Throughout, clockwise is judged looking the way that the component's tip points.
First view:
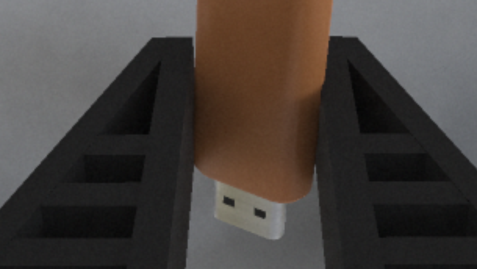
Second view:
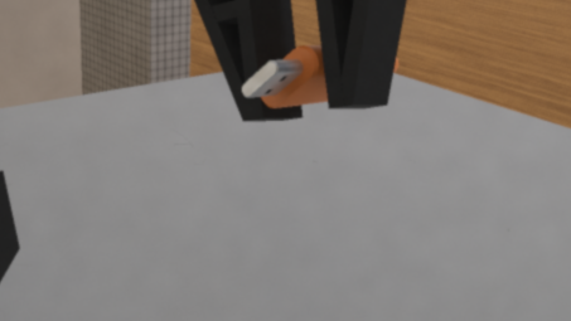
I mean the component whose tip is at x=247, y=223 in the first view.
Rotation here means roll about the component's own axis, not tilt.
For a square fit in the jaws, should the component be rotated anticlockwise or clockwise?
anticlockwise
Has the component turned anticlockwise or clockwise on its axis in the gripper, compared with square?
clockwise
